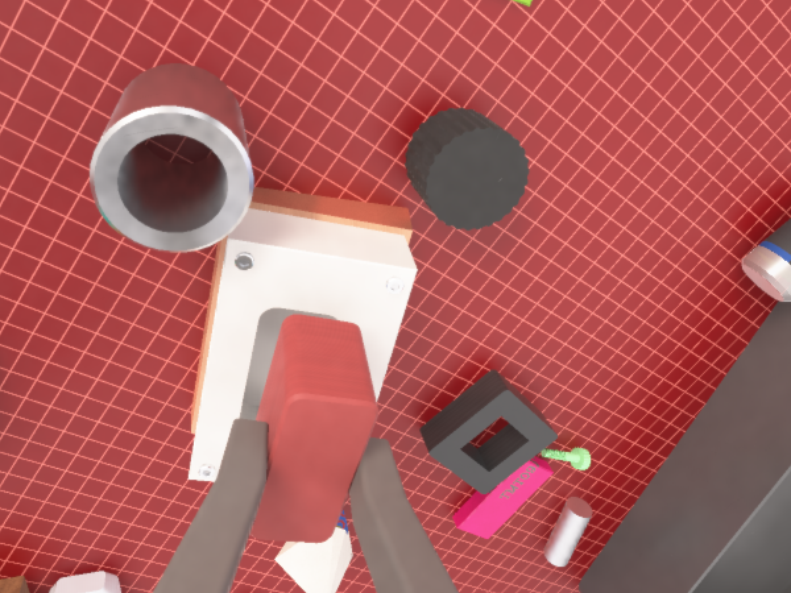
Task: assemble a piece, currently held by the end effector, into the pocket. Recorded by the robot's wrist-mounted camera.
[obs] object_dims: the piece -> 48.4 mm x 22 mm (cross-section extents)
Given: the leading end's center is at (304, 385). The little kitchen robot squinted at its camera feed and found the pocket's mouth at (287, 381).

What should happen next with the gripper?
Tilt the piece's tail end 2 degrees left and 2 degrees closer to the camera, pivoting on its leading end. Twist it 2 degrees counterclockwise, as seen from its tail end. Shift the piece 0.0048 m left and 0.0073 m farther from the camera. Then push it straight in.
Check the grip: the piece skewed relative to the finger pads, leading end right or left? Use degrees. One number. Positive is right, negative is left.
-3
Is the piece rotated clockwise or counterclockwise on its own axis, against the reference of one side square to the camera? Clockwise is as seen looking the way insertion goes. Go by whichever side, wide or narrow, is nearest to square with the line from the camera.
Clockwise
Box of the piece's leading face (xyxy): [252, 313, 360, 448]
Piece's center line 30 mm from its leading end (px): (310, 468)
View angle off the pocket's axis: 38 degrees
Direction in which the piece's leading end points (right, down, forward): [-0.14, -0.46, 0.88]
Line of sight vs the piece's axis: 41 degrees
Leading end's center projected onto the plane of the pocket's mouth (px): (303, 361)
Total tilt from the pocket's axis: 3 degrees
